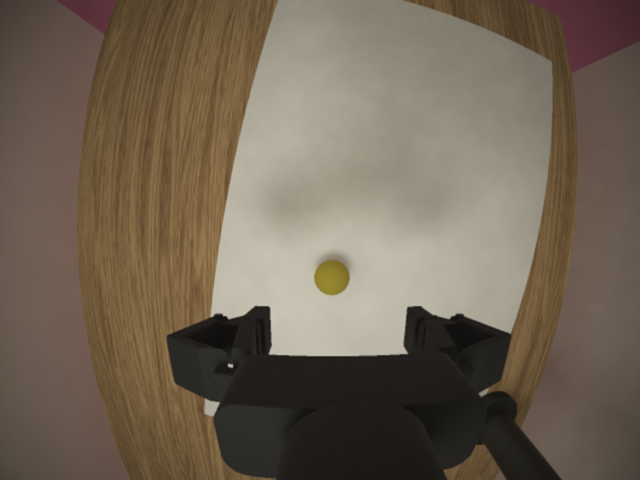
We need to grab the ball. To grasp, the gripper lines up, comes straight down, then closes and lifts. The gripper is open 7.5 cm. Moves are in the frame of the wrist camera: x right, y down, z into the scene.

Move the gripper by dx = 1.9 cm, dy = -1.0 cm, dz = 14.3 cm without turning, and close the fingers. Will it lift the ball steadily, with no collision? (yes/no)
yes
